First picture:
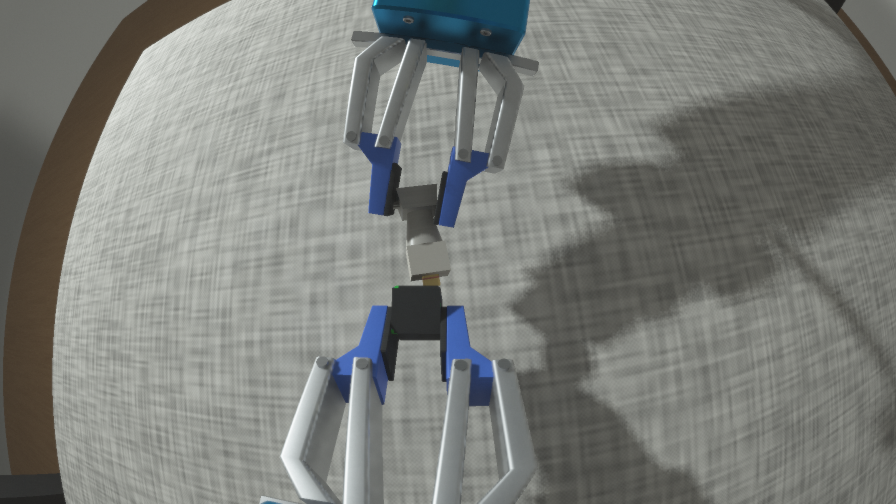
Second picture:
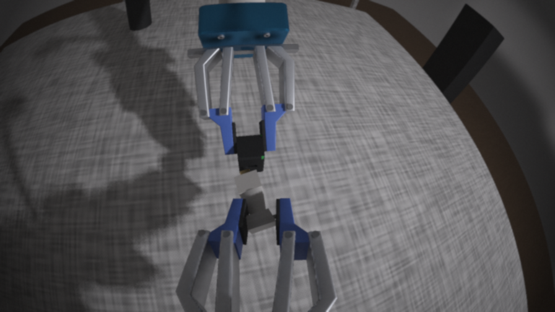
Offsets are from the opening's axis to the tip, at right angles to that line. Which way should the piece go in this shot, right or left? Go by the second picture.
It should go right.
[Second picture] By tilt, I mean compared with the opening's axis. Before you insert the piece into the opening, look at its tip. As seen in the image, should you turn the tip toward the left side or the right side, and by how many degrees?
The right side, 11 degrees
